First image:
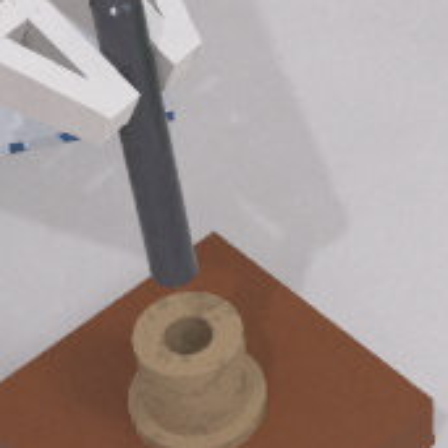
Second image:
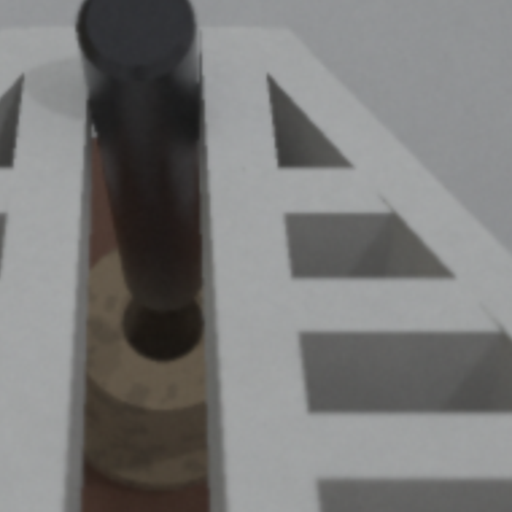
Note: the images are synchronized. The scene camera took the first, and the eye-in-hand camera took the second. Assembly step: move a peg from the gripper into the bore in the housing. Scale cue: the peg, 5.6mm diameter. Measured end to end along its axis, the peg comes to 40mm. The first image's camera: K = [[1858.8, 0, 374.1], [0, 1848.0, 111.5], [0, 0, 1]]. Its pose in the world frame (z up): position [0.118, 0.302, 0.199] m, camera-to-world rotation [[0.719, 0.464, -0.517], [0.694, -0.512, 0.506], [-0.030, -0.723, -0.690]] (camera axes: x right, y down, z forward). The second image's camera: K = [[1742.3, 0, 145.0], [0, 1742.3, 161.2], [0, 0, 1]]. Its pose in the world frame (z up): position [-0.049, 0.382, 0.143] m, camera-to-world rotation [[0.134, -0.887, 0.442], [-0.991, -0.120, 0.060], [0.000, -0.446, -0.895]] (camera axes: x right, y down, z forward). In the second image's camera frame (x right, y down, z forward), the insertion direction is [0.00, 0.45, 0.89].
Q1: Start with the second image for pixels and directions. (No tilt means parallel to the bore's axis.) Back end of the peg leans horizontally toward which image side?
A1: Left
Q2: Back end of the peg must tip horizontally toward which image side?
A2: Right
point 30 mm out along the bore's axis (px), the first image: [160, 161]
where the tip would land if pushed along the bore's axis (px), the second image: [163, 329]
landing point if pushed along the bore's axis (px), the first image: [184, 331]
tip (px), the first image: [175, 274]
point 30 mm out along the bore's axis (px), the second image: [167, 132]
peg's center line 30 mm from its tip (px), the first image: [131, 74]
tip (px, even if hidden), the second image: [164, 273]
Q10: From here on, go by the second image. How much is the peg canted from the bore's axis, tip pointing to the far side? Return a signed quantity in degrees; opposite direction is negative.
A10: 6
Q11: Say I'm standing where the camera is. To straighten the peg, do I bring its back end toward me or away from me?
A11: Away
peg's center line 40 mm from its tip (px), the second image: [135, 24]
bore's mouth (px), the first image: [187, 333]
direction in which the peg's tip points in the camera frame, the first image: [0.09, 0.78, 0.61]
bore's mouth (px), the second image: [163, 321]
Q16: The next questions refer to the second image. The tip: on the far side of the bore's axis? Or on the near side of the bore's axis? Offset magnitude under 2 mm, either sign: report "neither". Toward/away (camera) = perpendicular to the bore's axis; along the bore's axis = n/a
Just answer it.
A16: neither
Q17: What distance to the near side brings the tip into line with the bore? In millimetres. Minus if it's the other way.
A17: -0.6
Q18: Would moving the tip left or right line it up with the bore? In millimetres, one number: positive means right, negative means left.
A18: 0.0
